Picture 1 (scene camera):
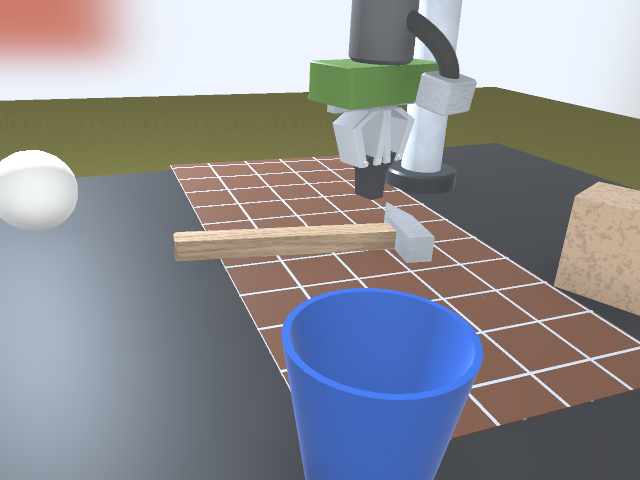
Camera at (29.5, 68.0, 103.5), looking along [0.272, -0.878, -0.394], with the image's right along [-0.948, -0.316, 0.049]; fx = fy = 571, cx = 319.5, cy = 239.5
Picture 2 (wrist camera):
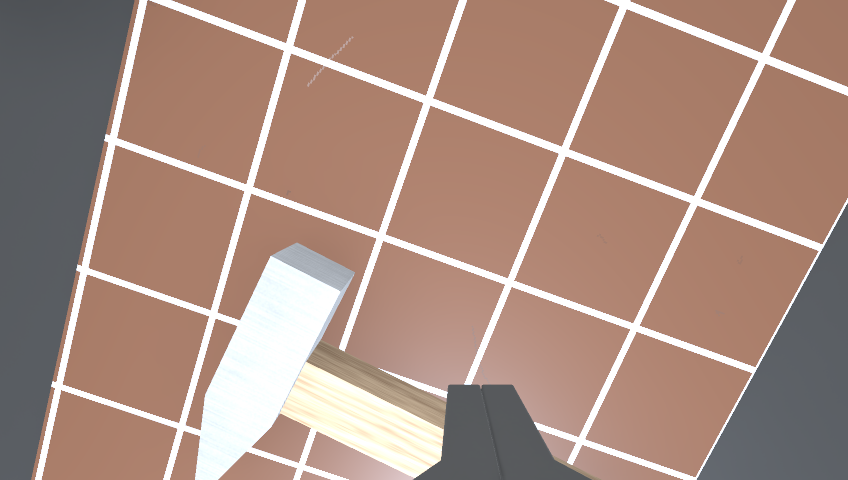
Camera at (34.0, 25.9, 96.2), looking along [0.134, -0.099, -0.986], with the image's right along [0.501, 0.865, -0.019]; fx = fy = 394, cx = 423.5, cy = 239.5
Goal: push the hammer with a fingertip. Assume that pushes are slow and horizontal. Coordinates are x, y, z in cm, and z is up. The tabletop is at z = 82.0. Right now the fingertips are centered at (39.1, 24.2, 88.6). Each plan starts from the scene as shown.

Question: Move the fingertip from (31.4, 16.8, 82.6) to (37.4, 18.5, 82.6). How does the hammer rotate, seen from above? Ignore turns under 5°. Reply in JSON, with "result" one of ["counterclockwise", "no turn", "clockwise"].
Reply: {"result": "no turn"}

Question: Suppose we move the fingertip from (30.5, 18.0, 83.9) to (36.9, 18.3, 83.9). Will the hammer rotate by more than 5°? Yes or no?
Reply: No

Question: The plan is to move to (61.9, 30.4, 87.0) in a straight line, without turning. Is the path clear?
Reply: Yes

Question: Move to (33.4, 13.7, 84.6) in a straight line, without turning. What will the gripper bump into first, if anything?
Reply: Nothing
